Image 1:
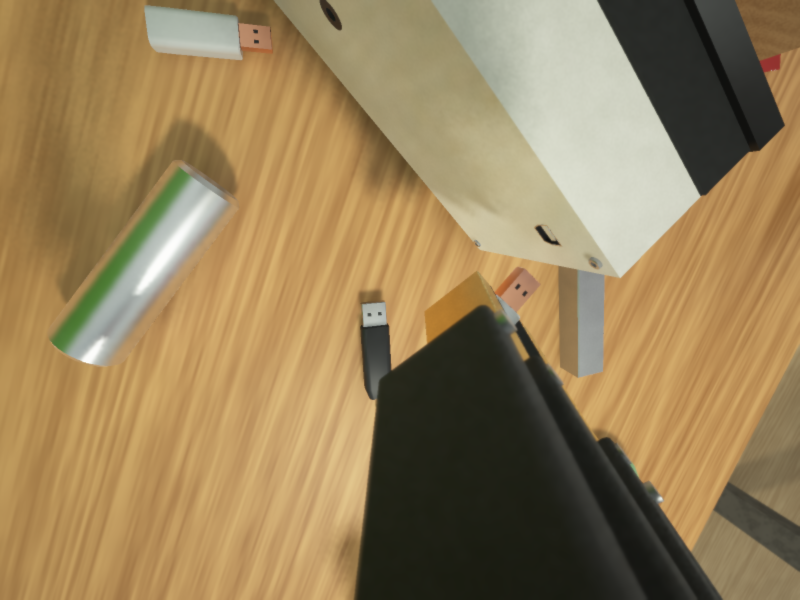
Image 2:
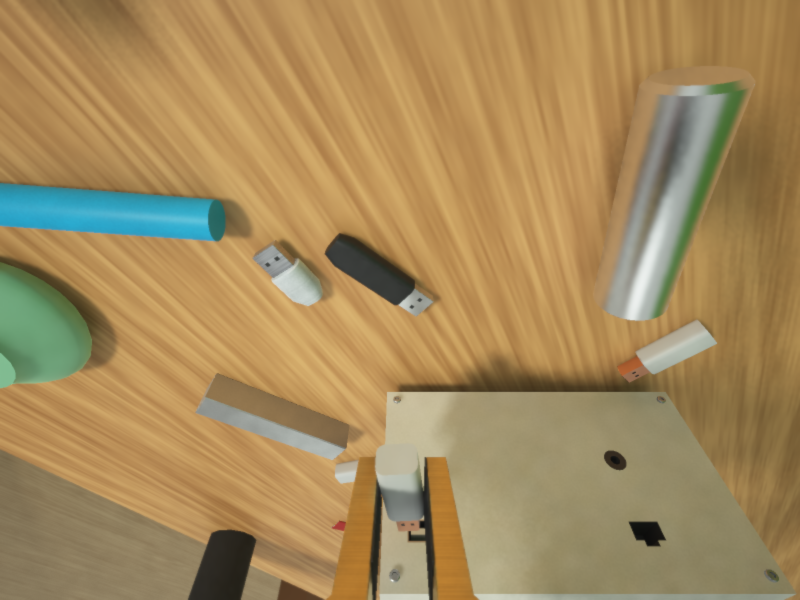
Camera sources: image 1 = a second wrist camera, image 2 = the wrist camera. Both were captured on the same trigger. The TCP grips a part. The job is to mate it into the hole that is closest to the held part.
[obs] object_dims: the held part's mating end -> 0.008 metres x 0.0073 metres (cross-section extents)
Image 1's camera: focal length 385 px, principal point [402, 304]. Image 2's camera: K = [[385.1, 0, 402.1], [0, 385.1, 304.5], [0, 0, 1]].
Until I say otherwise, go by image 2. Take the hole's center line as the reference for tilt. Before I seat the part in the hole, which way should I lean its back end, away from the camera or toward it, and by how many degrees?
Toward the camera, by 2 degrees.
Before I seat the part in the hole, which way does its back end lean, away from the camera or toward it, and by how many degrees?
Away from the camera, by 2 degrees.
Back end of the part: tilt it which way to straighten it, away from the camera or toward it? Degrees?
Toward the camera, 2°
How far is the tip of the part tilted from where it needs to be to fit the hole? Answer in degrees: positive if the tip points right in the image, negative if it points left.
+6°
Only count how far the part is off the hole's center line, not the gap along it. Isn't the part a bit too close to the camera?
Yes
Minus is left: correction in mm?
4.0 mm
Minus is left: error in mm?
-4.0 mm
